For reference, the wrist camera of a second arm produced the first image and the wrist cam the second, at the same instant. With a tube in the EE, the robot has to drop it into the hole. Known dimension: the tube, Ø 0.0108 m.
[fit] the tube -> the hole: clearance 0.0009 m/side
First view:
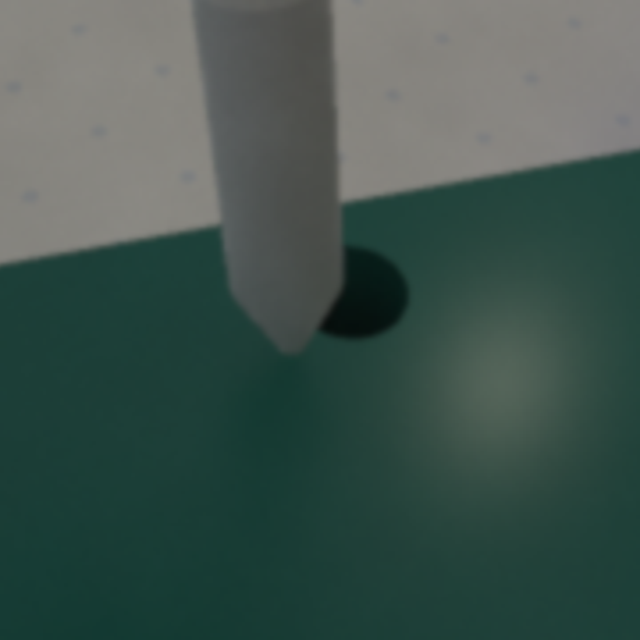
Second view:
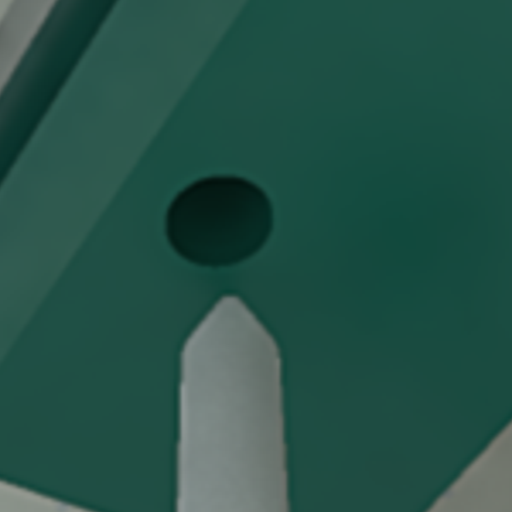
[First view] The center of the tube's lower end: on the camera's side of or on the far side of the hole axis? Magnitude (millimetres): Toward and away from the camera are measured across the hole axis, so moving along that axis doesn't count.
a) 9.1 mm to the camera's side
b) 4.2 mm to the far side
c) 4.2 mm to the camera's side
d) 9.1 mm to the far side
a
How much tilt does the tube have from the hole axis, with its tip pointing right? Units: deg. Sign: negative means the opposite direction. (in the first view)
+6.1
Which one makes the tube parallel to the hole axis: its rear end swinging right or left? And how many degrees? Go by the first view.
Right, 6.1°
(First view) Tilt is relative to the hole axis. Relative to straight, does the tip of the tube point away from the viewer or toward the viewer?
toward
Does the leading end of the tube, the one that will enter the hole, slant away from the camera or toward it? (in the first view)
toward
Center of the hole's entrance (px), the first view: (349, 291)
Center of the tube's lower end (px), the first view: (292, 344)
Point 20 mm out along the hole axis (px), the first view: (366, 157)
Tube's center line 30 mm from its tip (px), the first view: (271, 109)
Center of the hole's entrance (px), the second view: (219, 222)
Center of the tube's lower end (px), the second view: (230, 305)
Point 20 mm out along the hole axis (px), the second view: (243, 329)
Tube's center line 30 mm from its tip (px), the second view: (232, 488)
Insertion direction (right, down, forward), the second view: [-0.18, -0.60, 0.78]
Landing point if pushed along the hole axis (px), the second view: (227, 295)
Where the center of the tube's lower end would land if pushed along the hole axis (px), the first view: (291, 355)
